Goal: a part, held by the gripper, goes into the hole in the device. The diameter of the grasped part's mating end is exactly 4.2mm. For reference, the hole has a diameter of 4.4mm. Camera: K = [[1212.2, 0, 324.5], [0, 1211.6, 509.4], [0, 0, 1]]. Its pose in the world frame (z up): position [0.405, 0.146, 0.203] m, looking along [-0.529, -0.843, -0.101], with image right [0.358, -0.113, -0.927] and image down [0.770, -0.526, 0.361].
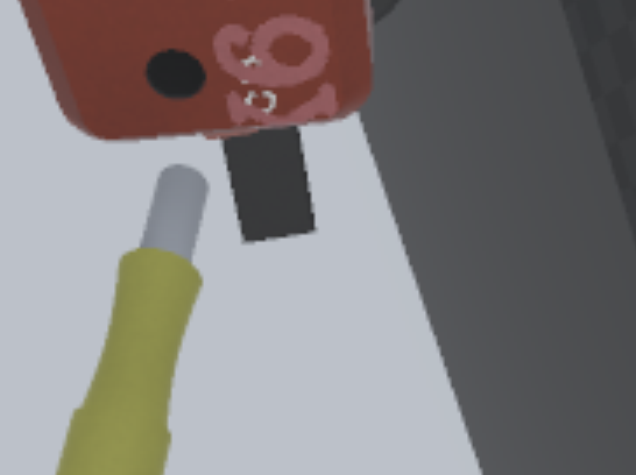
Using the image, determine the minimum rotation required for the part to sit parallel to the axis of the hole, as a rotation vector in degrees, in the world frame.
[-2, 9, 5]
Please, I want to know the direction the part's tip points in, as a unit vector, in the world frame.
[-0.86, 0.09, -0.50]
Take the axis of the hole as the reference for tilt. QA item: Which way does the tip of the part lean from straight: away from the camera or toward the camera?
The tip leans 7.7° toward the camera.
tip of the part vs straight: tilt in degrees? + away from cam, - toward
-7.7°
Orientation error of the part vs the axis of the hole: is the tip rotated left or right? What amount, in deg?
6.7 degrees right
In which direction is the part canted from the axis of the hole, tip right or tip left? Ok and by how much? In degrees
6.7 degrees right
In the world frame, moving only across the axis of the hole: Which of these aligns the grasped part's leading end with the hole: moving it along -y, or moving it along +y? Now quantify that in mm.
7 mm +y
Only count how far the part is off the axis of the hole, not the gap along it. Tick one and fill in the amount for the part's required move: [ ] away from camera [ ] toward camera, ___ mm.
Toward camera, 7 mm
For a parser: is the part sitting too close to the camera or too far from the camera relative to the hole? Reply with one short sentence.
It is too far from the camera.
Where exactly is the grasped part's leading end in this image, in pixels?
(184, 181)
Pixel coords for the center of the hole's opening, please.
(175, 75)
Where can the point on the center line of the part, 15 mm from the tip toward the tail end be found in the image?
(145, 333)
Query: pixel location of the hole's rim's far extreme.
(173, 97)
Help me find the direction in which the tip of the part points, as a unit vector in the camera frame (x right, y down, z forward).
[0.15, -0.89, 0.43]
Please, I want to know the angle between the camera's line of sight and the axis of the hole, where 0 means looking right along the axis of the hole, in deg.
38.9
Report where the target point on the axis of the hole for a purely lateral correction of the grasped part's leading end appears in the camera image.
(171, 113)
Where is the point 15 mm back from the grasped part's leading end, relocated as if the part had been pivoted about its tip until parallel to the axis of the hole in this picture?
(170, 321)
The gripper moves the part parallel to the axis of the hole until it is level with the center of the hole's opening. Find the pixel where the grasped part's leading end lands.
(187, 144)
